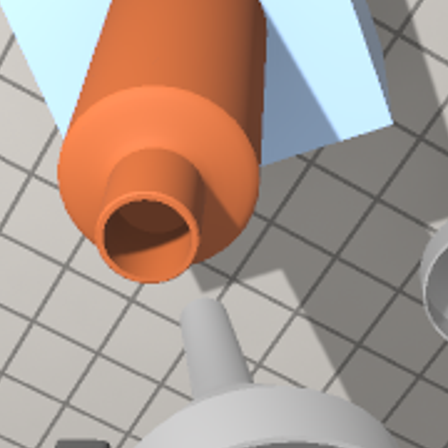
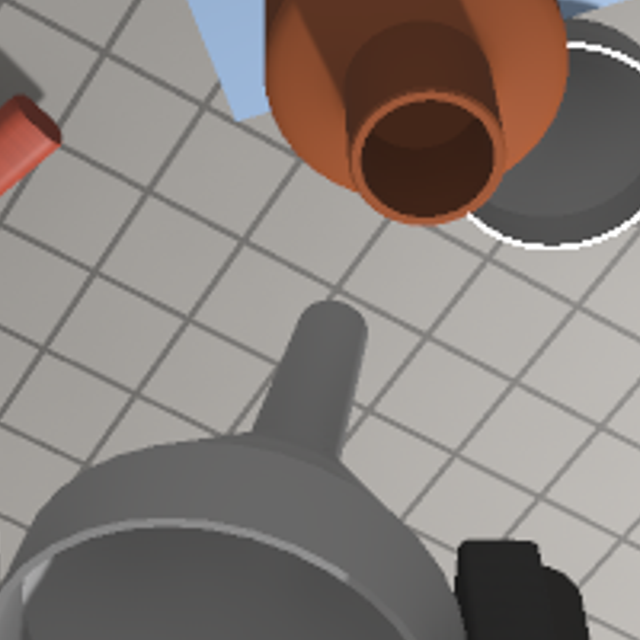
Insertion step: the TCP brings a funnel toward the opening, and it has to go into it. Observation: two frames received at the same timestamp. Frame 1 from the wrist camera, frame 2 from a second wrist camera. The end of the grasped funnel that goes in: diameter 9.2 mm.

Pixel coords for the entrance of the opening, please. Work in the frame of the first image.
(147, 239)
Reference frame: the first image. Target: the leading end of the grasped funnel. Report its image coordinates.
(203, 318)
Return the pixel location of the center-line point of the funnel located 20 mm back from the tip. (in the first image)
(224, 392)
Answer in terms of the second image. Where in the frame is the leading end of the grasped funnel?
(332, 330)
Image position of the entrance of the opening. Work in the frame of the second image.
(427, 159)
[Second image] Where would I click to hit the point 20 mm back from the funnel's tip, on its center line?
(296, 442)
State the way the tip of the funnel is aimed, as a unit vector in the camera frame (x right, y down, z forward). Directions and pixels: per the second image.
[0.23, -0.53, 0.82]
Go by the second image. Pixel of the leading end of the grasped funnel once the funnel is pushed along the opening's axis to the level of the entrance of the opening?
(326, 182)
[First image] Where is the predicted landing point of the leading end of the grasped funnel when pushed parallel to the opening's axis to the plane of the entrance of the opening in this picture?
(213, 223)
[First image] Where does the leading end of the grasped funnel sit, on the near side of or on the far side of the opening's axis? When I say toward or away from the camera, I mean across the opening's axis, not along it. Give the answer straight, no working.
Near side
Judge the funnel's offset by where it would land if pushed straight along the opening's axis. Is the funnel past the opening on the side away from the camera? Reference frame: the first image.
No
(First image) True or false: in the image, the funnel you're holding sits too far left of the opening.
False
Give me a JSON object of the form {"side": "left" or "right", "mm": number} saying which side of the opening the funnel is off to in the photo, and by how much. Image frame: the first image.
{"side": "right", "mm": 10.9}
